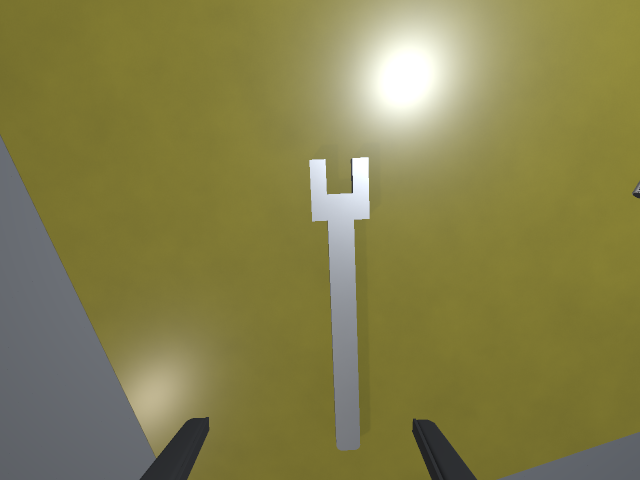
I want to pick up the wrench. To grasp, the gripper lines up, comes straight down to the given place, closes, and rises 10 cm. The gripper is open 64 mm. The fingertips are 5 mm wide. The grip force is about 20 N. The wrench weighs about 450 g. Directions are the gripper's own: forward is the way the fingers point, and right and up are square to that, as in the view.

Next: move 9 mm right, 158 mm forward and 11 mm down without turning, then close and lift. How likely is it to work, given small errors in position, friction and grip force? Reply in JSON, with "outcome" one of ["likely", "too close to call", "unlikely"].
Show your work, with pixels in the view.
Open fingertips: (283, 300) and (366, 301)
Their height above the table: 6 mm
Way in: clear.
The fingers overlap it by 6 mm from their tips.
Width at the pads: 19 mm
Once gripped, the pads press on it head-on.
Weight: about 450 g
Center of mass: (342, 297), 3 mm horizontally from the middle of where it's gripped
The pads can hold that.
Answer: {"outcome": "likely"}

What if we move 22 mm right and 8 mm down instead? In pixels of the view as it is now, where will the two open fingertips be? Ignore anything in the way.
(279, 446) and (478, 447)

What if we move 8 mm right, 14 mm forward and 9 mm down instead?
(245, 420) and (423, 421)
